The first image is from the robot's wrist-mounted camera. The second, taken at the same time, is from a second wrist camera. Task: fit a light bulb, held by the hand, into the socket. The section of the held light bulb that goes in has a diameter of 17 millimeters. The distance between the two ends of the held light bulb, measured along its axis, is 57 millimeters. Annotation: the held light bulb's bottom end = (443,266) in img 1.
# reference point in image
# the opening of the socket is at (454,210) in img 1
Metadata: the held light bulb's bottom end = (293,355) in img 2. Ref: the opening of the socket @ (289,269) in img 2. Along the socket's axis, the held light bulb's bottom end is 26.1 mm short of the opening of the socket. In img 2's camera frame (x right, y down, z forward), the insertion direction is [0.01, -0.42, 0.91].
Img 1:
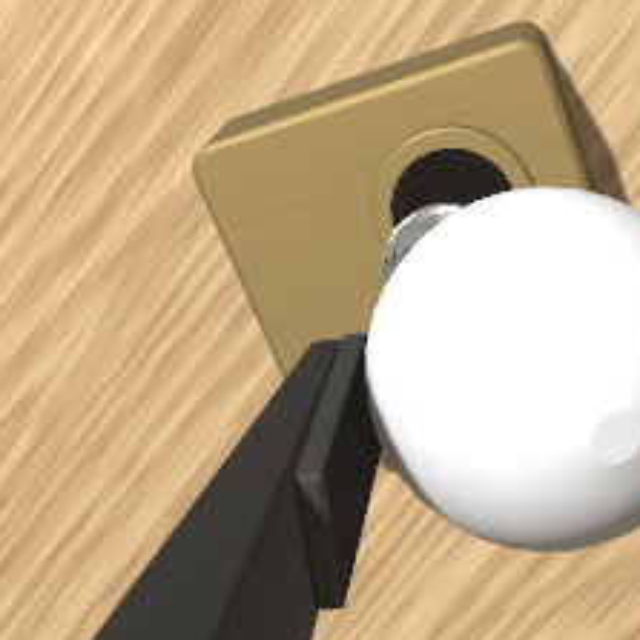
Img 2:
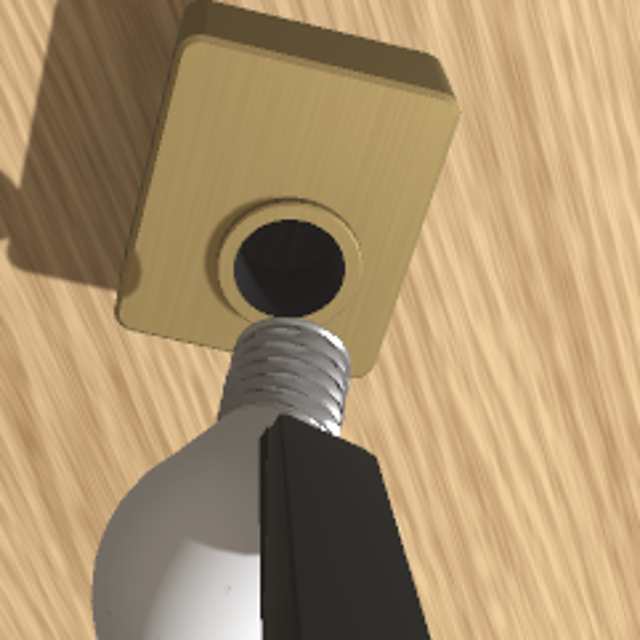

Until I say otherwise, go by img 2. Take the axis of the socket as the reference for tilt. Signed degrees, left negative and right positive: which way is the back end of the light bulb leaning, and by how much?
-11°

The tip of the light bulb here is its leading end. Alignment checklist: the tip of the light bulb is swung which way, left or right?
right

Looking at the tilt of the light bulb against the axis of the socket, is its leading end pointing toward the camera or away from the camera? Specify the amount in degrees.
16° toward

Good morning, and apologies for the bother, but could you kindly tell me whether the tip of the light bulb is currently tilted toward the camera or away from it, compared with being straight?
Toward

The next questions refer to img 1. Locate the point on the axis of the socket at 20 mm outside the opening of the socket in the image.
(444,251)

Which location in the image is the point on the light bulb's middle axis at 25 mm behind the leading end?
(506,329)

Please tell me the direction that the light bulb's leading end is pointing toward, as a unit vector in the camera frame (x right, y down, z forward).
[-0.36, -0.36, 0.86]

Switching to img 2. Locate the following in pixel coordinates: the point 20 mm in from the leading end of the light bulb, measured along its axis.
(270,467)

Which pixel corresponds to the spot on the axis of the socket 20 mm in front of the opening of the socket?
(293,332)

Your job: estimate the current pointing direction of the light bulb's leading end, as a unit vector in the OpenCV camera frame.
[0.18, -0.66, 0.73]

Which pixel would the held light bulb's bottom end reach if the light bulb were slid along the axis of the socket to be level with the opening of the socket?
(287,270)

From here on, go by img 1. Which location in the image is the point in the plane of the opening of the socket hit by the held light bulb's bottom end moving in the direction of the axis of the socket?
(455,211)
